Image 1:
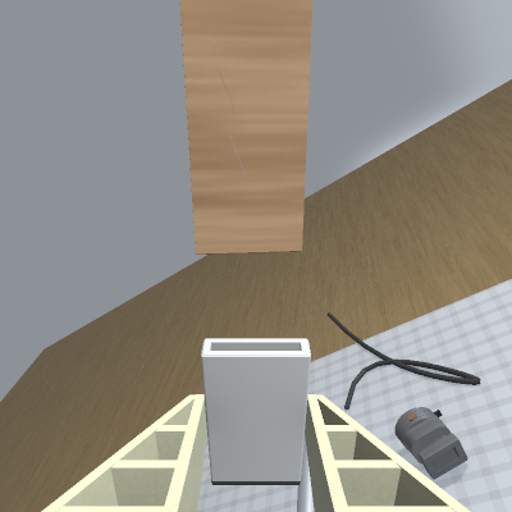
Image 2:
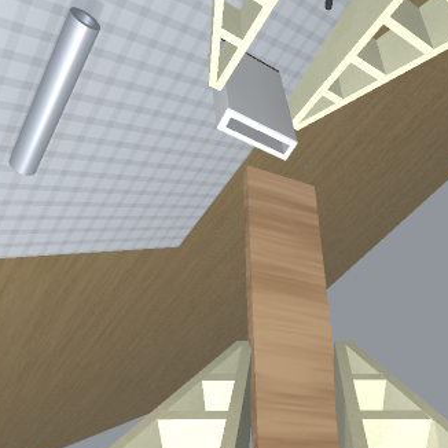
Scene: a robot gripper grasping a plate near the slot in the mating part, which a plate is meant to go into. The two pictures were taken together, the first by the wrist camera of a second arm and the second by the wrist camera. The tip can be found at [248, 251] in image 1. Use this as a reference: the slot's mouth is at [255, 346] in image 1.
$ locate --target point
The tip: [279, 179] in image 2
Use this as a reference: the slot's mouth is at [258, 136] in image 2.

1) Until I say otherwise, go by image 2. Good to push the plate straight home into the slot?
No. Tilt the plate's rear end 6 degrees right and 7 degrees closer to the camera, pivoting on its tip. Twist it 8 degrees clockwise, as seen from its rear end. Shift the plate 3 mm left and 2 mm farther from the camera. Then push it straight in.
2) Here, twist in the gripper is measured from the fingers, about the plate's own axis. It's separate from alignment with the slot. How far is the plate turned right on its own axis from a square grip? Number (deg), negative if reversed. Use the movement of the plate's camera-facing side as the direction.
+27
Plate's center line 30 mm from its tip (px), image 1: [246, 53]
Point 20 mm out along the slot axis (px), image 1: [255, 258]
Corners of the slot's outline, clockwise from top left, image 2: [231, 117], [290, 145], [284, 154], [225, 126]
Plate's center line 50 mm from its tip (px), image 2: [292, 351]
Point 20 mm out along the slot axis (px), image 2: [267, 181]
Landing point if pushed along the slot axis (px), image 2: [268, 128]
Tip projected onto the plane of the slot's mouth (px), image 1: [249, 355]
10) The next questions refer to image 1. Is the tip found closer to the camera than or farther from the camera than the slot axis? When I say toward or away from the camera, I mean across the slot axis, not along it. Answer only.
Closer
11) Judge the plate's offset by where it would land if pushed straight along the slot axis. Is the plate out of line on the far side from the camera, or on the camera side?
On the camera side, 3 mm.
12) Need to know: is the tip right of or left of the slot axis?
Left
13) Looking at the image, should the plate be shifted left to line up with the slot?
No
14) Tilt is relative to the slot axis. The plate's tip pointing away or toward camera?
toward
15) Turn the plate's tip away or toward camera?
away
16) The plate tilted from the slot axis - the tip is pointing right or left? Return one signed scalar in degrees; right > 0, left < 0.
0
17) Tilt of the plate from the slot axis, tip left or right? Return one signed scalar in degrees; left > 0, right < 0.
0
